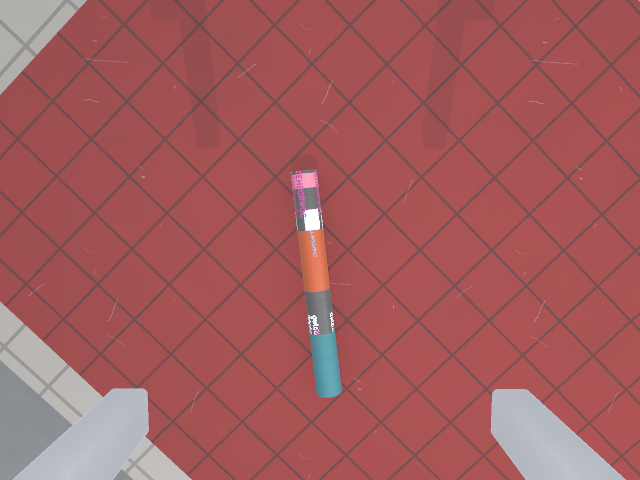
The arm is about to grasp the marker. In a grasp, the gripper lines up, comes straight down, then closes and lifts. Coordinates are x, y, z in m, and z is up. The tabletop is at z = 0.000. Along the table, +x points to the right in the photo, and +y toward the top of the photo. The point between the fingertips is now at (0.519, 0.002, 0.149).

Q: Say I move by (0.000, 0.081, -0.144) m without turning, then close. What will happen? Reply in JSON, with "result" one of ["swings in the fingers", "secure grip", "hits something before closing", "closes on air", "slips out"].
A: {"result": "secure grip"}
